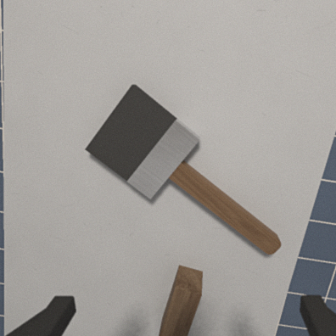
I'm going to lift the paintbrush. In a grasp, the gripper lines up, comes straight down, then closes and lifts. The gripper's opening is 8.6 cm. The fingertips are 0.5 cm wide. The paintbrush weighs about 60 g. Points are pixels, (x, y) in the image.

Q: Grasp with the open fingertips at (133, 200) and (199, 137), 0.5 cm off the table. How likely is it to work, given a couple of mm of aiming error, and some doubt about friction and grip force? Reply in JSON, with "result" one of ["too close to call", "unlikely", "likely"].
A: {"result": "too close to call"}
